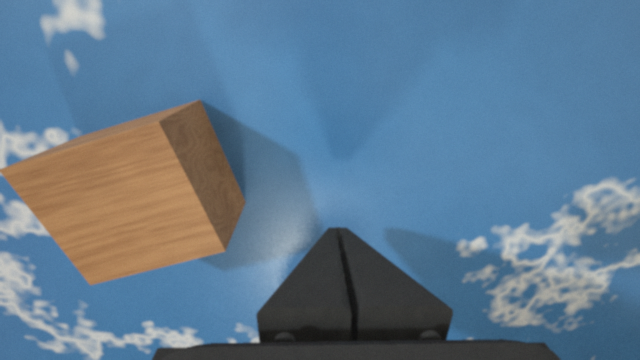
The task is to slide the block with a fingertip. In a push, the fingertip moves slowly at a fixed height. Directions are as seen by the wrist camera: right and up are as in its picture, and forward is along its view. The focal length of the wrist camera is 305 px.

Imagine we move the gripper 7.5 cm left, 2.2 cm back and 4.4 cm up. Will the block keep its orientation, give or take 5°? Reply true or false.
false
